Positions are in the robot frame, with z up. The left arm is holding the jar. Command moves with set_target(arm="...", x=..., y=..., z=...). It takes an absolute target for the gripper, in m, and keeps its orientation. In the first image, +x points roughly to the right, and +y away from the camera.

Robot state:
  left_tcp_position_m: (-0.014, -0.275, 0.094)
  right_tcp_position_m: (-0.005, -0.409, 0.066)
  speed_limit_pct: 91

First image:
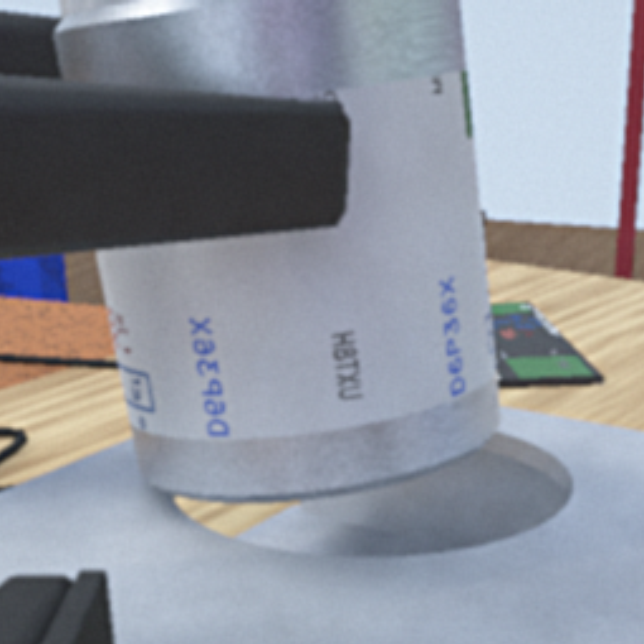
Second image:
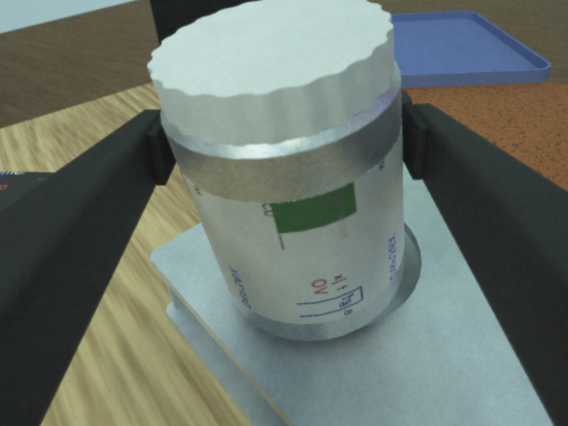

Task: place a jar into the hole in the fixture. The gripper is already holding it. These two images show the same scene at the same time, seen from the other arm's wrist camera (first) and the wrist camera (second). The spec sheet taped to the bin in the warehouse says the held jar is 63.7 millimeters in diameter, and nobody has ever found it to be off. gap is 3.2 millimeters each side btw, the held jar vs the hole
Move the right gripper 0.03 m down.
set_target(arm="right", x=-0.005, y=-0.409, z=0.036)
